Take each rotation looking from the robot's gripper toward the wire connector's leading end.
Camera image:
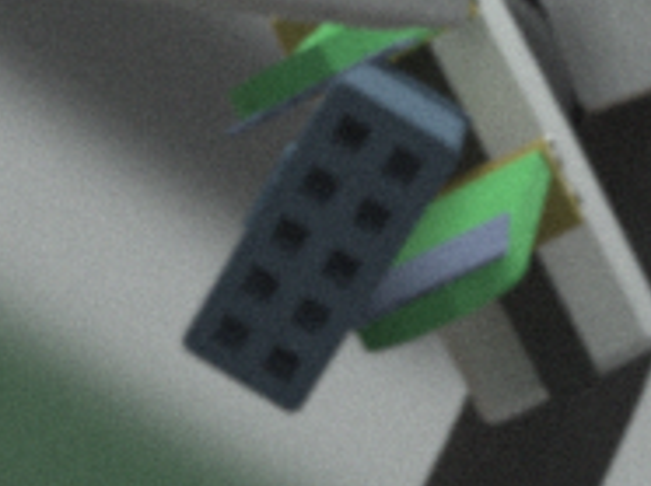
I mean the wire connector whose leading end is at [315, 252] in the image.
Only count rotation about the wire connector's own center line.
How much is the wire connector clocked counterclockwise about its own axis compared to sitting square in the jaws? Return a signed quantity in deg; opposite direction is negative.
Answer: -31
